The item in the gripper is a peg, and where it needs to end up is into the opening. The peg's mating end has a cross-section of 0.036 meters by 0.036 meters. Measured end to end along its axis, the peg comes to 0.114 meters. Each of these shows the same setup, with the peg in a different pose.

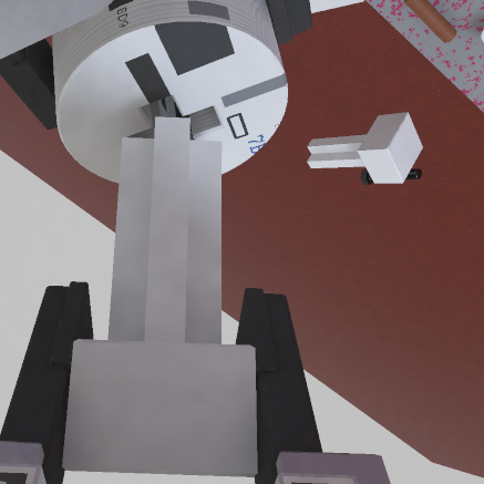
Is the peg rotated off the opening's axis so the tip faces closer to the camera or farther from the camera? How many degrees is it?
2.2° closer
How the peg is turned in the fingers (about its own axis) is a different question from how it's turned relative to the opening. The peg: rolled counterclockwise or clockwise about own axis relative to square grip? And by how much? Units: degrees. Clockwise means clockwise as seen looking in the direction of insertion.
0.0°
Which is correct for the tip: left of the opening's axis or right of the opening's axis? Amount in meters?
0.0015 m left
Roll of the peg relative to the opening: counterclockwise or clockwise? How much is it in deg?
21.5° clockwise
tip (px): (171, 149)
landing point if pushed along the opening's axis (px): (167, 124)

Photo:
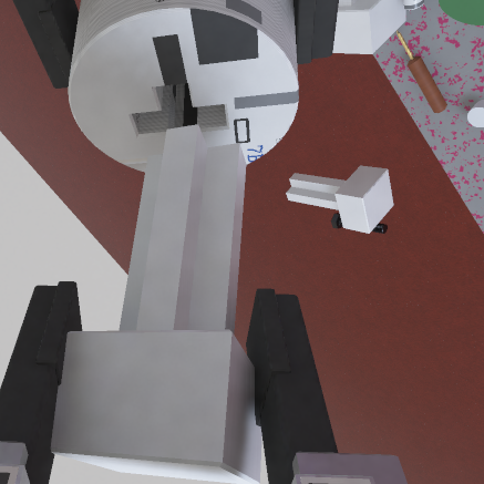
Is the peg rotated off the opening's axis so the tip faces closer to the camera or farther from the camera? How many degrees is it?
2.1° farther
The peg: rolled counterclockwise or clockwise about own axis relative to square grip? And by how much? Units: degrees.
20.6° counterclockwise
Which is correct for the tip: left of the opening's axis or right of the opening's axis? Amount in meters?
0.0072 m right
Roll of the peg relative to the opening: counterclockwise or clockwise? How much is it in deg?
8.7° counterclockwise
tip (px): (196, 159)
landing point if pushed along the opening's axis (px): (197, 124)

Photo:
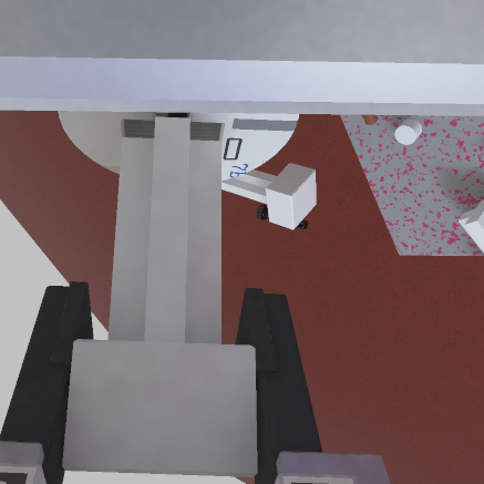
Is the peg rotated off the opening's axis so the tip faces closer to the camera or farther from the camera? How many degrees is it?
0.0°
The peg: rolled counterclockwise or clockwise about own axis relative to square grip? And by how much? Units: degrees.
0.0°
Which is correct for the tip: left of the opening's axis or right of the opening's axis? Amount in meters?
0.0000 m
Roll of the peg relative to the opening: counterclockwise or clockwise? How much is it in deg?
0.0°
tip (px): (171, 149)
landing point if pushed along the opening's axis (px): (172, 133)

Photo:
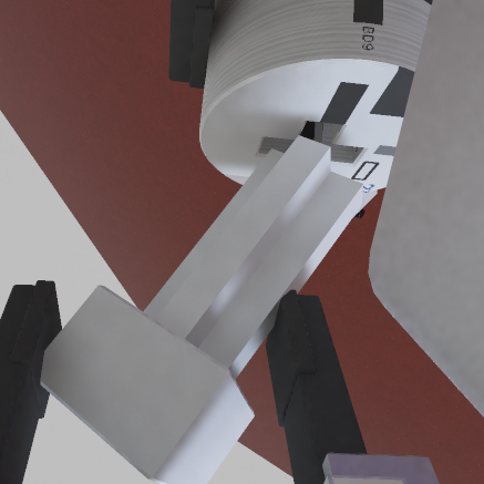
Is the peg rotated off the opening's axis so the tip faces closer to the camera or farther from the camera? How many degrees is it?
8.3° farther
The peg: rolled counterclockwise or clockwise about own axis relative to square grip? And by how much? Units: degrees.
21.8° counterclockwise
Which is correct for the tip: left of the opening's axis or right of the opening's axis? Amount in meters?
0.0027 m right
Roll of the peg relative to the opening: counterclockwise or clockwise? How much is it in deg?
21.5° counterclockwise
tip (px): (315, 176)
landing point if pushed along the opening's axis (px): (317, 147)
